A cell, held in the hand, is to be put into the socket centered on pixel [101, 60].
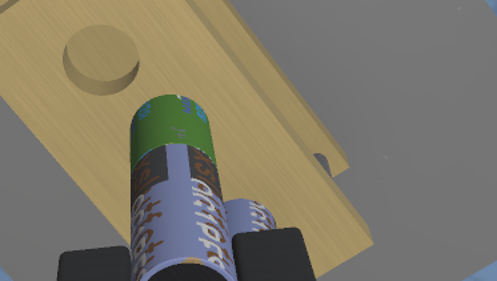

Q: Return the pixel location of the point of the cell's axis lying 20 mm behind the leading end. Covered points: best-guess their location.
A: (175, 187)

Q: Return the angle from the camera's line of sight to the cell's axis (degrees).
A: 27

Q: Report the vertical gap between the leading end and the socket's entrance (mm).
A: 17

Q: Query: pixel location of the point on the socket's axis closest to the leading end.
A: (93, 98)

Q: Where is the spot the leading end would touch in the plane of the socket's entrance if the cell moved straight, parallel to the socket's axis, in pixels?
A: (171, 89)

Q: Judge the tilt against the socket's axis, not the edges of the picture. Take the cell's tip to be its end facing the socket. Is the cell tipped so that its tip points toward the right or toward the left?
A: Its tip points toward the left.

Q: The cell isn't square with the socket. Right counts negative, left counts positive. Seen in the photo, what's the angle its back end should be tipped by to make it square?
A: 3°

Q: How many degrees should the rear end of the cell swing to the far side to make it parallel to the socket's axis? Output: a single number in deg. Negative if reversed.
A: 1

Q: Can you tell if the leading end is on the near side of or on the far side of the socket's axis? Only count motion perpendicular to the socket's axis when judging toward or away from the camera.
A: far side

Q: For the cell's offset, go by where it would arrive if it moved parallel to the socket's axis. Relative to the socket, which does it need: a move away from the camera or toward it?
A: toward
